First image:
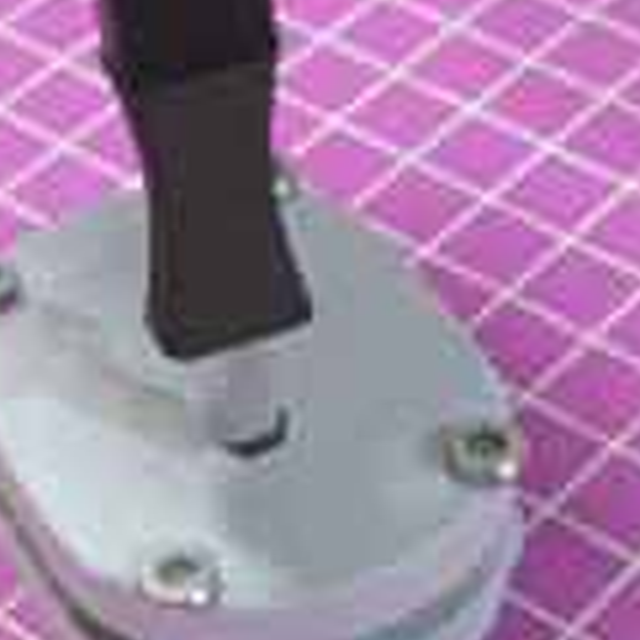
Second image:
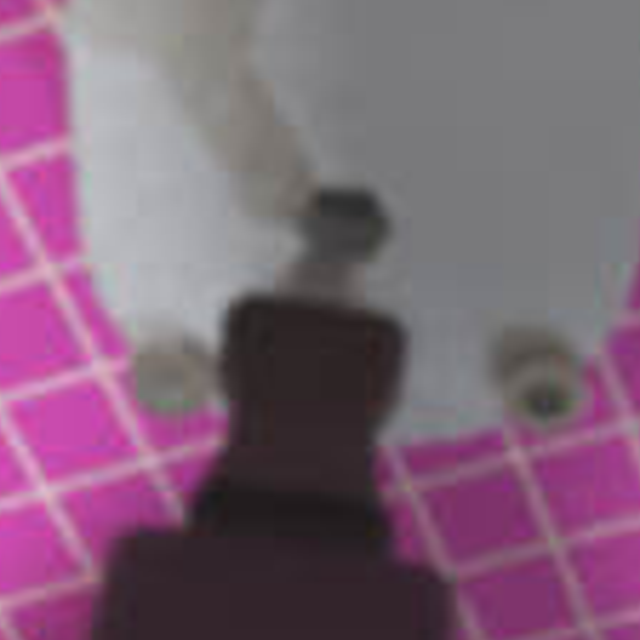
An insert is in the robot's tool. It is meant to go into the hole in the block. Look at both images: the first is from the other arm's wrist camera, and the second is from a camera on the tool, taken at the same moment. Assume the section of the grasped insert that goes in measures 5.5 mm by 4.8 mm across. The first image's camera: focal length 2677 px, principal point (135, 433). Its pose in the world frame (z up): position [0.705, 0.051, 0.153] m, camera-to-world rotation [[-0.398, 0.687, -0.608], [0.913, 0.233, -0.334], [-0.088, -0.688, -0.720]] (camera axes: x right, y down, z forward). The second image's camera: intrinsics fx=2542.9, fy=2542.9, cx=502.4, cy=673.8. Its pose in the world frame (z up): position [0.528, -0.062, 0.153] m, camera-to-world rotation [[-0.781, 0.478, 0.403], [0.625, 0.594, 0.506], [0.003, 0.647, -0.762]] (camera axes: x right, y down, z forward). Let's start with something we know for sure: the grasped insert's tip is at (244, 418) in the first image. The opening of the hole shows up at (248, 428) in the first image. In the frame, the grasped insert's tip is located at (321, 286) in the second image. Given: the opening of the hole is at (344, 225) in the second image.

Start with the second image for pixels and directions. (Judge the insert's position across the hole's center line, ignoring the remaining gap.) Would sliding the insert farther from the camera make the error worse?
Yes

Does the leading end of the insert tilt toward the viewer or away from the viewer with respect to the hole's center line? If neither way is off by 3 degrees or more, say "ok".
Away

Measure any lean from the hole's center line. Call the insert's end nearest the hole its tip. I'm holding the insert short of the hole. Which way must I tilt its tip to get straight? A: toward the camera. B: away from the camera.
A

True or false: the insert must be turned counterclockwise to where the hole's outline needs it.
True

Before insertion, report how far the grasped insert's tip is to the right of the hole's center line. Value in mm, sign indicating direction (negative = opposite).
-1.0

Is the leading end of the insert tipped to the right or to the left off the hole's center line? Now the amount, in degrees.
1 degree right
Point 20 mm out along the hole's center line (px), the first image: (231, 220)
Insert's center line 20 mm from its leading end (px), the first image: (210, 188)
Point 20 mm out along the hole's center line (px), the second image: (327, 410)
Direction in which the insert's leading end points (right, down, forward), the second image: [0.00, -0.56, 0.83]
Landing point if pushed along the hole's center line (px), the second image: (324, 255)
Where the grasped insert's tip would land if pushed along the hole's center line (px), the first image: (247, 453)

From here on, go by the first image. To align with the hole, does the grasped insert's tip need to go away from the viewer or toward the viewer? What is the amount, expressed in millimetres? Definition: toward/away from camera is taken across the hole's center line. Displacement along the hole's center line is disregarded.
2.5 mm away

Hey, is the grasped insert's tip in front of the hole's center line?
Yes
